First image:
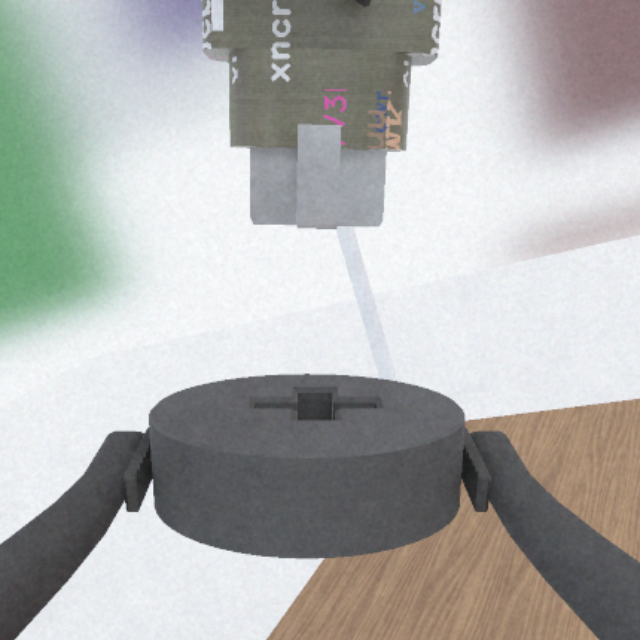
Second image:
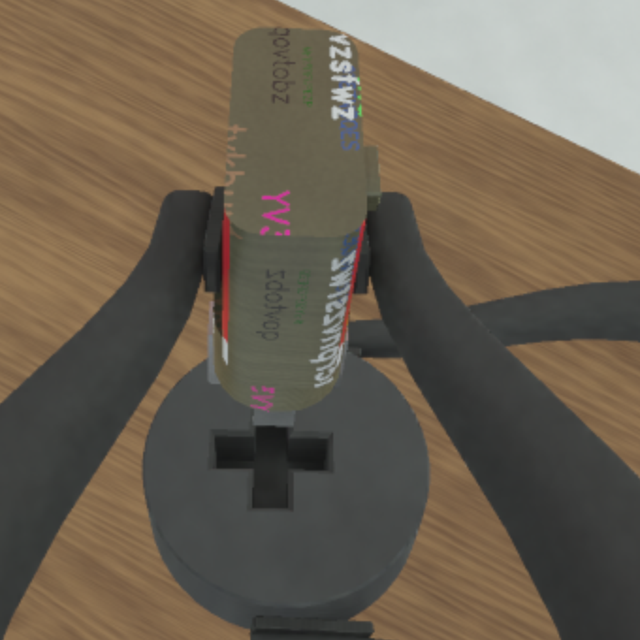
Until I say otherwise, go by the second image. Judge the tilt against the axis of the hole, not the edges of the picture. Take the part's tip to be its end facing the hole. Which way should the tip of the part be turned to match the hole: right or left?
Right
